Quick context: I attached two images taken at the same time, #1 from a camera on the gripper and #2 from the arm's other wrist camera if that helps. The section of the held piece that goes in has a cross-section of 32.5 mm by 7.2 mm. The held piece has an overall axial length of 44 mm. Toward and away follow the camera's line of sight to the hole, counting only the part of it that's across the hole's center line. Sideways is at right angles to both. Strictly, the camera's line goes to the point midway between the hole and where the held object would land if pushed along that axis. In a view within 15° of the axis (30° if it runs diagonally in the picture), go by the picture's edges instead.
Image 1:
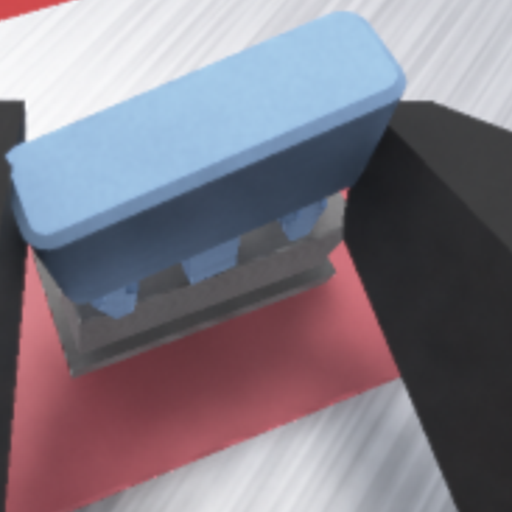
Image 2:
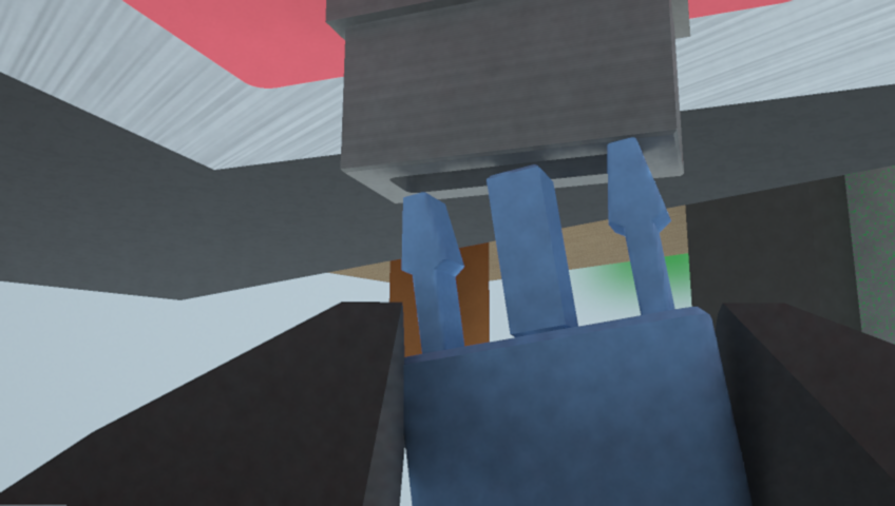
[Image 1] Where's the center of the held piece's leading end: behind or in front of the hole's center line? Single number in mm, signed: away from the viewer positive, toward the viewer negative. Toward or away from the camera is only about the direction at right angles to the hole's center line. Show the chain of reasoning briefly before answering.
Image 1: leading end at (201, 251), hole at (198, 216)
Image 2: leading end at (520, 177), hole at (513, 174)
Let g be the gap along the axis, d the offset away from image 1's camera, and s the offset to the right in image 1
s ≈ 2.2 mm
In image 1 it looks -4.3 mm out along the axis: 0.36 g + 0.93 d - 0.02 s = -4.3
In image 2 it looks 0.4 mm out along the axis: 0.95 g + 0.26 d - 0.15 s = 0.4
Solving: g = 2.3 mm, d = -5.5 mm
=> -5.5

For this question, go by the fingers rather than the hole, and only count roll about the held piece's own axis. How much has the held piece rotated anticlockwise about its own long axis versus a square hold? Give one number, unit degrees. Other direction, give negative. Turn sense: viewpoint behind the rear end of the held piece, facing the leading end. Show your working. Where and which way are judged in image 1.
Across its leading end, its midline runs from (103, 294) to (297, 209)
Square in the fingers, that would run from (95, 254) to (311, 248)
So it's rolled about 22° anticlockwise
=> 22

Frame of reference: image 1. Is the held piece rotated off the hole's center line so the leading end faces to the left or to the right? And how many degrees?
6° right

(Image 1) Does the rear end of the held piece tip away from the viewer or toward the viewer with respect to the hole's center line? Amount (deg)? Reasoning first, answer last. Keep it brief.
Leading end at (201, 251)
30 mm back along its center line: (201, 174)
If it were straight, that would be at (240, 163)
The difference has a component of 24.3 px toward the viewer
At about 8.79 px/mm, that's 24.3 / 8.79 = 2.8 mm
Its rear end leans asin(2.8 / 30) = 5° that way, so its leading end points away from the viewer
=> 5° toward

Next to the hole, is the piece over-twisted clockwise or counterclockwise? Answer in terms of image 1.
counterclockwise
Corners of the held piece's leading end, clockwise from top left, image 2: (401, 197), (635, 136), (643, 155), (424, 210)
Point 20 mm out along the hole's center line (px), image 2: (515, 325)
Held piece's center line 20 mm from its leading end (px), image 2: (546, 337)
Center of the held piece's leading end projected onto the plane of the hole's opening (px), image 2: (519, 159)
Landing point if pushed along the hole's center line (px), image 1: (199, 256)
